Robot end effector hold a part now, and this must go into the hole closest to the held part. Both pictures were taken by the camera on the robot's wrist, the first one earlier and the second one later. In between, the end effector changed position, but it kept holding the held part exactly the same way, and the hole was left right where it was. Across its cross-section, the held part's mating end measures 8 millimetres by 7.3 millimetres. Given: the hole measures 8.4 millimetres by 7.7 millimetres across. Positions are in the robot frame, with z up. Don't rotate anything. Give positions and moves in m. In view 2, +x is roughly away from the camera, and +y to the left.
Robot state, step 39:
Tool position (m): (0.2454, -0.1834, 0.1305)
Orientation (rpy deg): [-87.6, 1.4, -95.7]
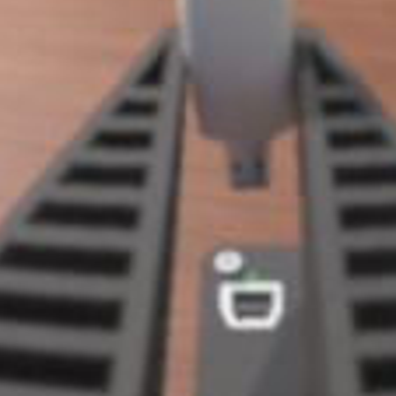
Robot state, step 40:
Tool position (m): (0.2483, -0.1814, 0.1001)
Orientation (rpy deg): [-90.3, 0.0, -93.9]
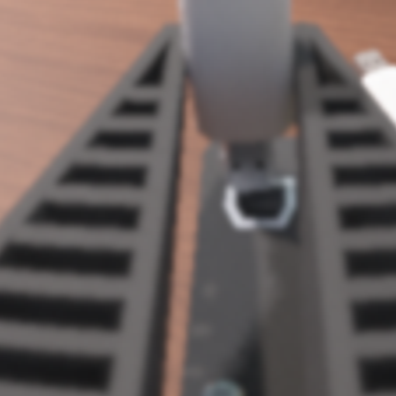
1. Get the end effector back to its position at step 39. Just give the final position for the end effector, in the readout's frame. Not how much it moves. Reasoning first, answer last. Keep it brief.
Now at (0.2483, -0.1814, 0.1001)
Move by (-0.0029, -0.0020, 0.0304)
x: 0.2483 - 0.0029 = 0.2454
y: -0.1814 - 0.0020 = -0.1834
z: 0.1001 + 0.0304 = 0.1305
=> (0.2454, -0.1834, 0.1305)
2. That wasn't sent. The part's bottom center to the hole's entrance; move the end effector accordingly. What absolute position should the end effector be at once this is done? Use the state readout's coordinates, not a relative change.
(0.2442, -0.1828, 0.0978)
